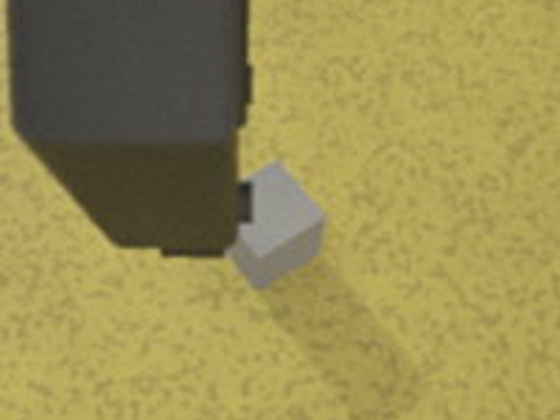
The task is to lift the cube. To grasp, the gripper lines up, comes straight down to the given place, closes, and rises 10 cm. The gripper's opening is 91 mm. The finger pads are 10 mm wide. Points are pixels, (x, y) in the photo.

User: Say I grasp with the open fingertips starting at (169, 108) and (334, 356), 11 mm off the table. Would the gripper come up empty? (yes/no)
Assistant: no
